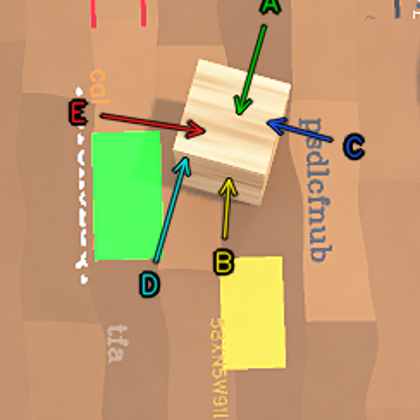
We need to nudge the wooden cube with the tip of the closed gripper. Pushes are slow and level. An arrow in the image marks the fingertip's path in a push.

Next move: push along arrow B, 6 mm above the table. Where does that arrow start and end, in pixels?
From [224, 237] to [229, 180]

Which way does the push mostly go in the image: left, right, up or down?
up

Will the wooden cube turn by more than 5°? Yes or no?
No
